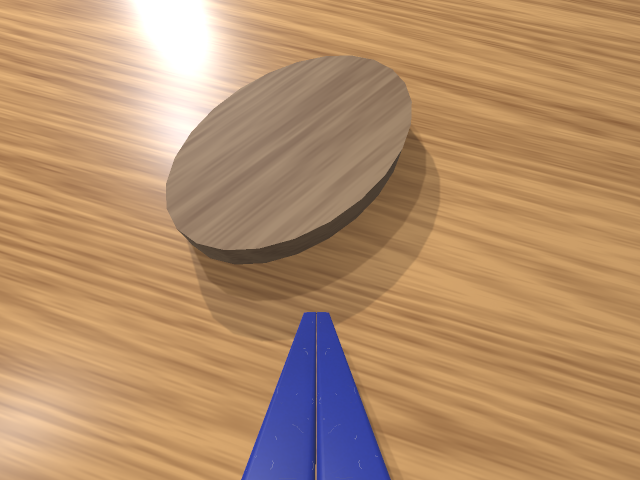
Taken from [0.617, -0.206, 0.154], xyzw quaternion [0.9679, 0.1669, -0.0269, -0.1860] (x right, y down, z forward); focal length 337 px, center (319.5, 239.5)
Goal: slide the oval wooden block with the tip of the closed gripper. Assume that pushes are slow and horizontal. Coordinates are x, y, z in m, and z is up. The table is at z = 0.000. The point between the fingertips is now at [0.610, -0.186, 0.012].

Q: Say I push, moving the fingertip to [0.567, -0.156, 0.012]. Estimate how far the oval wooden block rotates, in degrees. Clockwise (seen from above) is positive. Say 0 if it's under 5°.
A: 11

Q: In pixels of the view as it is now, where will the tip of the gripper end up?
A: [251, 225]

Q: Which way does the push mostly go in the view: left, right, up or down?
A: up
